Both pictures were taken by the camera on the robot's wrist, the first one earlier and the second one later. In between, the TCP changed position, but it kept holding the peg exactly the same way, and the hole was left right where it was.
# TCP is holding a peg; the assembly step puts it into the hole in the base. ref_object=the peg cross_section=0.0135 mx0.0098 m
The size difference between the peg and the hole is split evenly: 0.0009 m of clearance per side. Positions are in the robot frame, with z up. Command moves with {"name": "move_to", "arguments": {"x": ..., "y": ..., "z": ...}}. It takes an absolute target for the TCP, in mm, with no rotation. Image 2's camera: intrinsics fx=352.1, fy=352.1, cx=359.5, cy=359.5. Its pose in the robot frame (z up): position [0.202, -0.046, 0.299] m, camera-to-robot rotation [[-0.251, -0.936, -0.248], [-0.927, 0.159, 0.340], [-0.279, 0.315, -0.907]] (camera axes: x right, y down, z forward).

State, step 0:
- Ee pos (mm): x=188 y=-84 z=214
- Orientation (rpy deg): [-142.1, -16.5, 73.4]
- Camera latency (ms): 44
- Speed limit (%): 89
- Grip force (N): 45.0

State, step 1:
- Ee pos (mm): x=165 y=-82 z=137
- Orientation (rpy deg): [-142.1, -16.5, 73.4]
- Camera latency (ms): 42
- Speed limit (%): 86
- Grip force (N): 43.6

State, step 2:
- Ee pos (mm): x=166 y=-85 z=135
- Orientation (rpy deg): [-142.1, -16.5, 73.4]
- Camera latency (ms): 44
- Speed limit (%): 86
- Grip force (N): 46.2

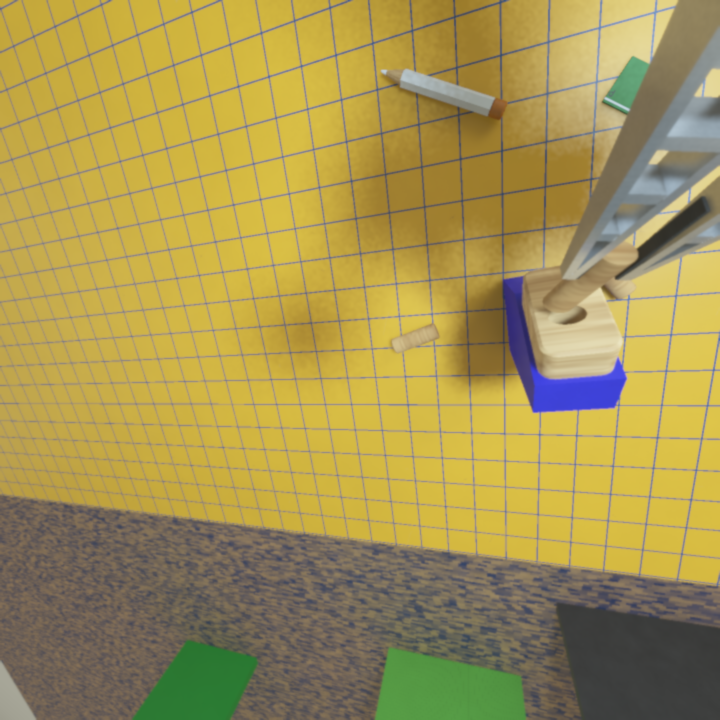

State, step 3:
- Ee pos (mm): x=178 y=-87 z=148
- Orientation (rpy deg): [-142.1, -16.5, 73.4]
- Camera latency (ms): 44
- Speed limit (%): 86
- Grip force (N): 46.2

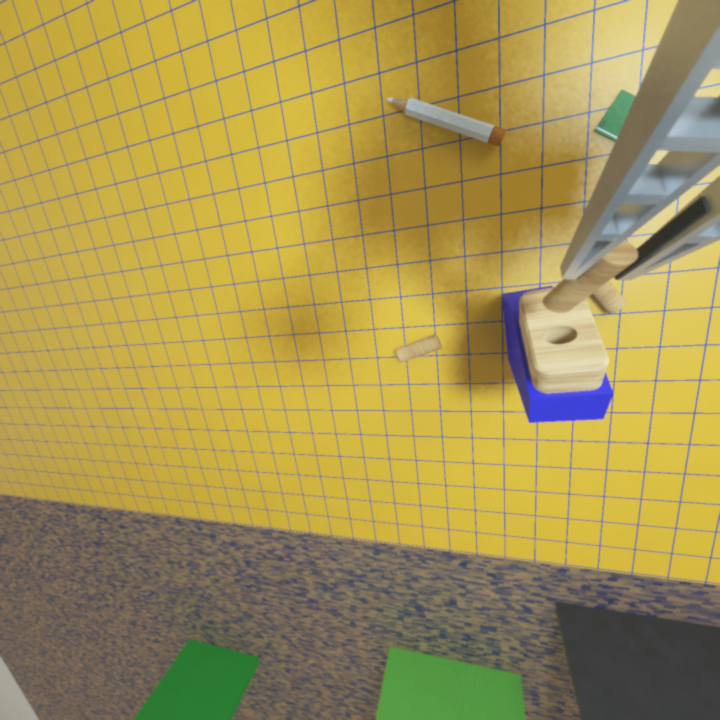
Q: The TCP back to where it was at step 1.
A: {"name": "move_to", "arguments": {"x": 165, "y": -82, "z": 137}}
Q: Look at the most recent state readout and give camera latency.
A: 44 ms
